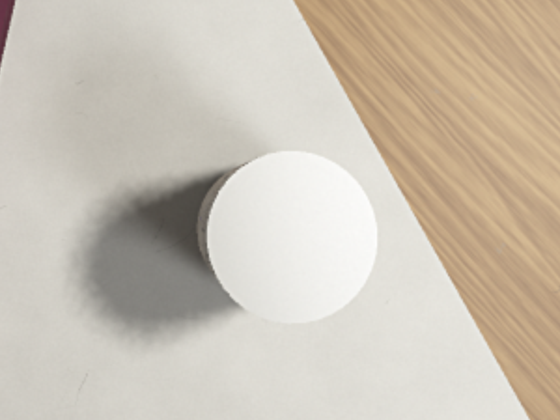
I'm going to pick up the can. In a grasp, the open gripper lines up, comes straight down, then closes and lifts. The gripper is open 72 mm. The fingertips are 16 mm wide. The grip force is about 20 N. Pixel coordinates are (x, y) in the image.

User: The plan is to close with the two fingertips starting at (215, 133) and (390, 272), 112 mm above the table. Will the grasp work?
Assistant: Yes
